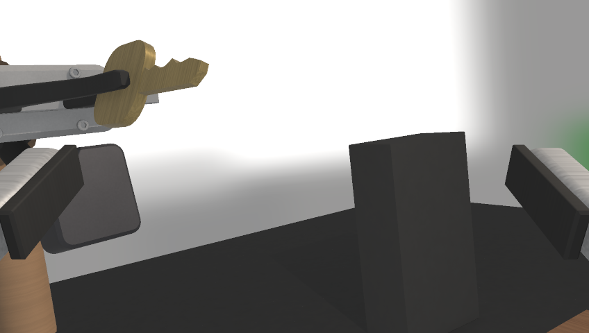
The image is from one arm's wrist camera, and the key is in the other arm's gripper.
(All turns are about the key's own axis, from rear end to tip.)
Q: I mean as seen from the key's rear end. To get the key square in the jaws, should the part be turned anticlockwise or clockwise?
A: Clockwise

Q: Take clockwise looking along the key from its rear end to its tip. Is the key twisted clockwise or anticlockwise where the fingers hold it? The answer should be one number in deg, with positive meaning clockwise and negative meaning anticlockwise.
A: -22.8
